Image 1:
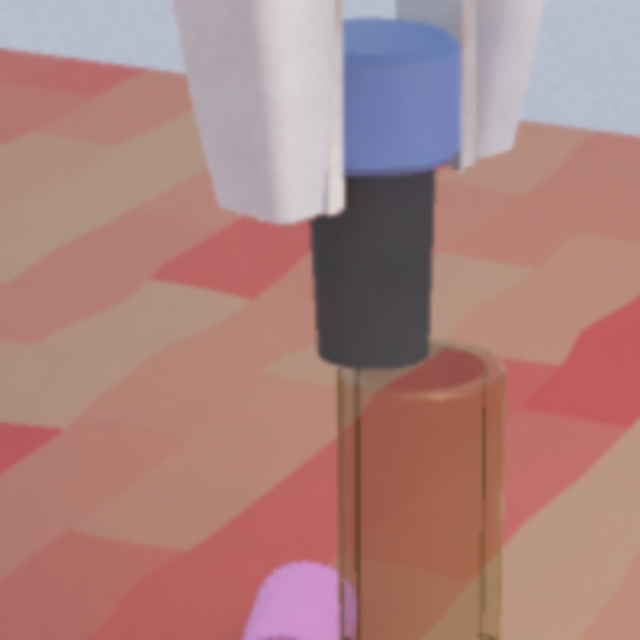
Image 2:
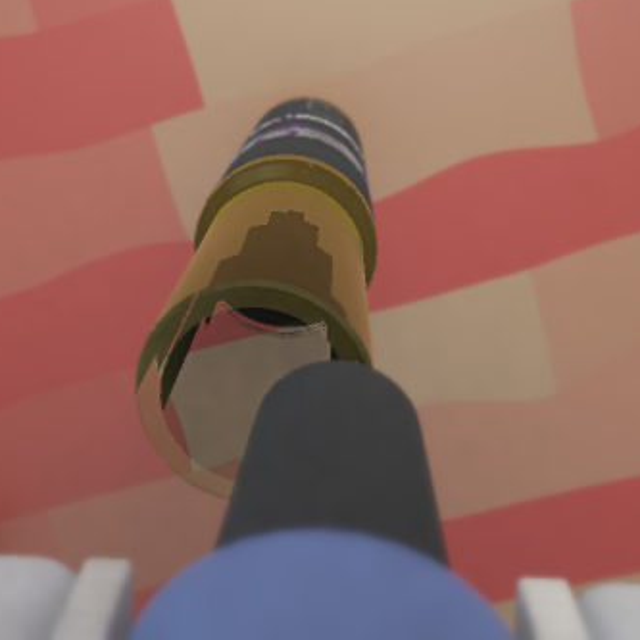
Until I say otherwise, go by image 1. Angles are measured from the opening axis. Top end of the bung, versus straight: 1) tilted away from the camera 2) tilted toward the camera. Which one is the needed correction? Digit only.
2

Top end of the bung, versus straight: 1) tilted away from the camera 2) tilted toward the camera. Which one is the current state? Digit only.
1

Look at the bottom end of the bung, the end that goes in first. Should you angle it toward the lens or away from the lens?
away

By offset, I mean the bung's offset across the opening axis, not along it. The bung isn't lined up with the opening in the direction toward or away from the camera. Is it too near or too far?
Too near

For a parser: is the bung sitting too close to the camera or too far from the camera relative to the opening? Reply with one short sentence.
It is too close to the camera.

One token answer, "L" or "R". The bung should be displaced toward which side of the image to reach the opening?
R

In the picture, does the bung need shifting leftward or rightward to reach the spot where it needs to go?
It needs shifting rightward.

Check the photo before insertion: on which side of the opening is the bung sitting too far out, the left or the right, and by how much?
The left, 5.0 mm
